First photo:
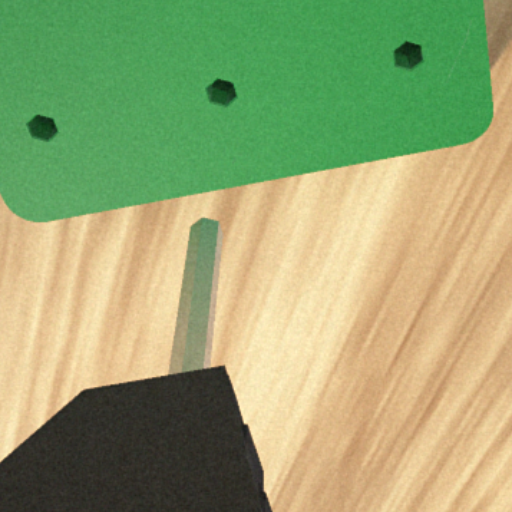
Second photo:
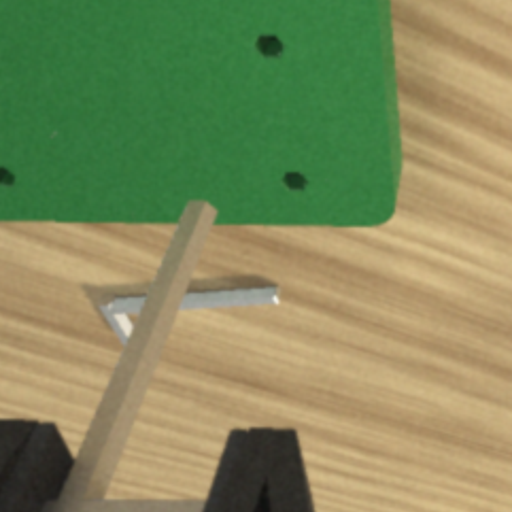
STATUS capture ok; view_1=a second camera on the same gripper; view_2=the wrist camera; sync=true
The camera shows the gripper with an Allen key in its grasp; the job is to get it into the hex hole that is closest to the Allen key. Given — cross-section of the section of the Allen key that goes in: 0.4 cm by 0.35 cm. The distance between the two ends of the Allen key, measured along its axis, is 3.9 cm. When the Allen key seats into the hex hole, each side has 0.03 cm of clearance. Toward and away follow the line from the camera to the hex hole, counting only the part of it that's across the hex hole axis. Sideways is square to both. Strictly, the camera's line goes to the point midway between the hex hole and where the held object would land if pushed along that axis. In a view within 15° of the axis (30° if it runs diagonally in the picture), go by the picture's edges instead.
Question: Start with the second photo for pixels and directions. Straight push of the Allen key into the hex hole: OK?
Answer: Yes. It's lined up and straight, so push it straight in.
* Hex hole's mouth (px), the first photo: (221, 92)
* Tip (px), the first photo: (207, 229)
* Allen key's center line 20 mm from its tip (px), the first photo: (192, 349)
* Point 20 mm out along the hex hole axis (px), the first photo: (214, 162)
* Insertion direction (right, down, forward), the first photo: [-0.02, -0.54, 0.84]
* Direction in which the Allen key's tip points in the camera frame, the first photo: [-0.01, -0.55, 0.84]
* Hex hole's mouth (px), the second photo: (268, 46)
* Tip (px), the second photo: (201, 209)
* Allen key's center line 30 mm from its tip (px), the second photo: (102, 446)
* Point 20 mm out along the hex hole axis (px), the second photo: (233, 131)
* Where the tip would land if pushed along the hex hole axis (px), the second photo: (270, 46)
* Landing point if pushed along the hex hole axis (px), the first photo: (222, 93)
